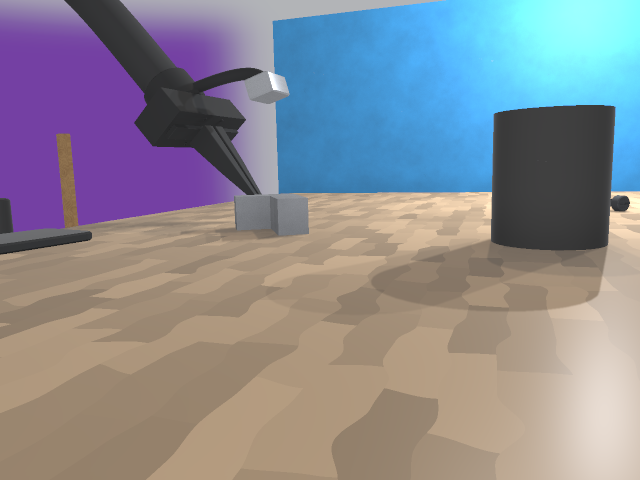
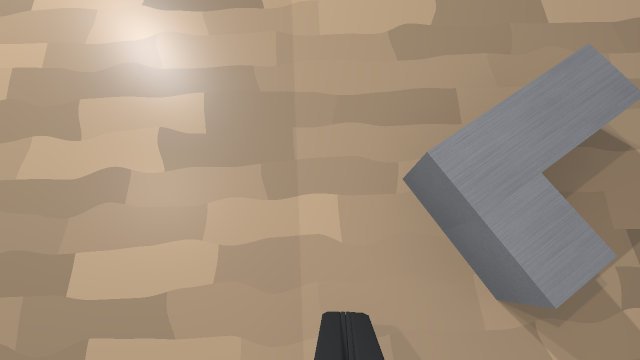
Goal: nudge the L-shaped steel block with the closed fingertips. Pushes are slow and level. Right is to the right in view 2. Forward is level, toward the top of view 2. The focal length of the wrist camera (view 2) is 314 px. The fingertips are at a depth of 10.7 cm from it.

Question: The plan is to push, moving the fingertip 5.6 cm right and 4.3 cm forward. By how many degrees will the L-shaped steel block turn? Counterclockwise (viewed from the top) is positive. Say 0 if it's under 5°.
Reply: 0

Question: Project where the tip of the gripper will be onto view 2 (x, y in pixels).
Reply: (489, 192)
